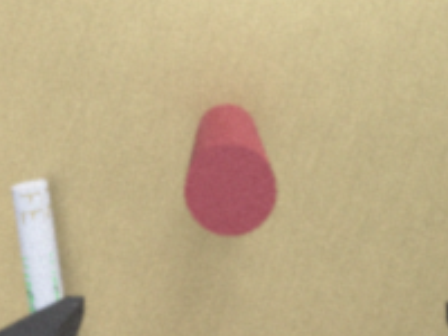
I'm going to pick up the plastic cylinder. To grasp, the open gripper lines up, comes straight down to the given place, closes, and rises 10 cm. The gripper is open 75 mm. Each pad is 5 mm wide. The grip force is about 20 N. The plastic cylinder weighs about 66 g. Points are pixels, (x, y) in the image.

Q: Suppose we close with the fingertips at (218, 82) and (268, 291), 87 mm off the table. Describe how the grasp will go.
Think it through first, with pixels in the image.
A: Way in: clear.
The fingers overlap it by 26 mm from their tips.
Width at the pads: 29 mm
Once gripped, the pads press on it head-on.
Weight: about 66 g
Center of mass: (228, 156), 4 mm horizontally from the middle of where it's gripped
The pads can hold that.
Answer: It's held firmly, and lifts cleanly.
